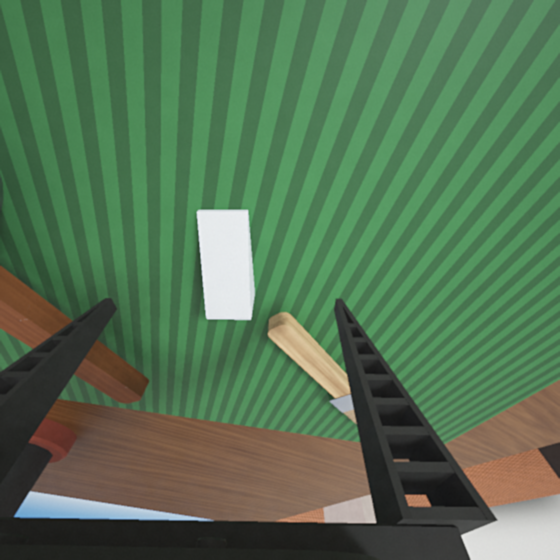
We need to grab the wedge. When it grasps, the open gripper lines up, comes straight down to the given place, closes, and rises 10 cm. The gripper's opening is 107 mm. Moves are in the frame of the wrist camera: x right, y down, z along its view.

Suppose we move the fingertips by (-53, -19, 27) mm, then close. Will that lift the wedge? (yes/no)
no

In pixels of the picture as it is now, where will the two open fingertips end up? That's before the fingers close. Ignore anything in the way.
(56, 267) and (234, 268)

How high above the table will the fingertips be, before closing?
5 mm

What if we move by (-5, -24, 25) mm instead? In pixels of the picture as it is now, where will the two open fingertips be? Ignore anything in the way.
(134, 258) and (316, 258)

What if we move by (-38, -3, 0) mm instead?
(36, 297) and (256, 297)
